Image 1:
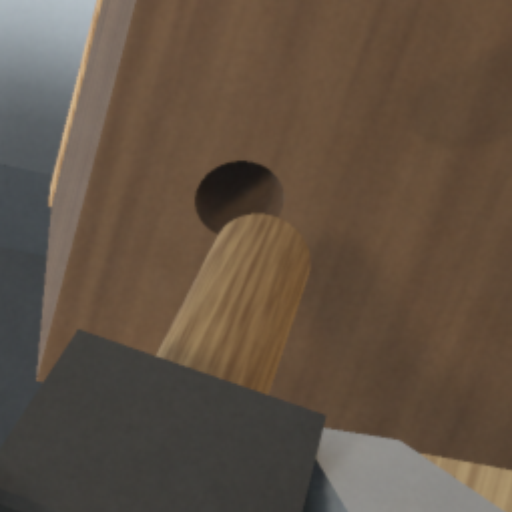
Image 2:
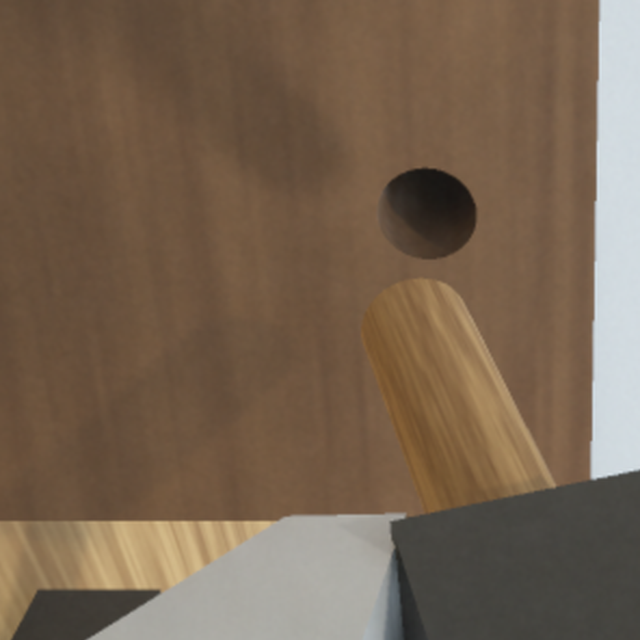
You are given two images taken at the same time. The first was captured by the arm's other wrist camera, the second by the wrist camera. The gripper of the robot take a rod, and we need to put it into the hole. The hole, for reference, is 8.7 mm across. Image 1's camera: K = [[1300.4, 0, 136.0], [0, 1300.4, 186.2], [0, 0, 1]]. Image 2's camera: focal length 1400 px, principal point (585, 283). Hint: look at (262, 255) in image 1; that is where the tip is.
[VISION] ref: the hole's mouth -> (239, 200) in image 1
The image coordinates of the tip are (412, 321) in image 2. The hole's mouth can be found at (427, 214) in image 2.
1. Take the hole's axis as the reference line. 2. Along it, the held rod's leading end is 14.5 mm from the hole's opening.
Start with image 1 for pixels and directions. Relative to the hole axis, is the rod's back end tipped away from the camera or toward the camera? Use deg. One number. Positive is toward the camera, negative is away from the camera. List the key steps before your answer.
Tip at (262, 255)
30 mm back along its center line: (182, 444)
If it were straight, that would be at (307, 497)
The difference has a component of 57.8 px toward the camera
At about 11.64 px/mm, that's 57.8 / 11.64 = 5.0 mm
Its back end leans asin(5.0 / 30) = 10° that way, so its tip points away from the camera
Answer: 10
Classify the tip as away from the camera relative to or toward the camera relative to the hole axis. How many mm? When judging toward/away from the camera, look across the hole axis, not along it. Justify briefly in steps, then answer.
Image 1: tip at (262, 255), hole at (239, 200)
Image 2: tip at (412, 321), hole at (427, 214)
Let g be the gap along the axis, d the offset away from image 1's camera, and s the offset to the right in image 1
s ≈ 1.2 mm
In image 1 it looks 5.0 mm out along the axis: 0.5 g + 0.86 d - 0.01 s = 5.0
In image 2 it looks 8.5 mm out along the axis: 0.41 g - 0.72 d + 0.56 s = 8.5
Solving: g = 14.5 mm, d = -2.6 mm
Answer: toward, 2.6 mm
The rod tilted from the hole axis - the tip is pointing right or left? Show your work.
Tip at (262, 255)
30 mm back along its center line: (182, 444)
If it were straight, that would be at (307, 497)
The difference has a component of 113.3 px left
At about 15.19 px/mm, that's 113.3 / 15.19 = 7.5 mm
Its back end leans asin(7.5 / 30) = 14° that way, so its tip points right
Answer: right
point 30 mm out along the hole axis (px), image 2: (390, 392)
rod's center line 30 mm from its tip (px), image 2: (516, 562)
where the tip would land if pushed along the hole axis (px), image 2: (427, 244)
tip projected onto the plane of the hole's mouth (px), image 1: (248, 175)
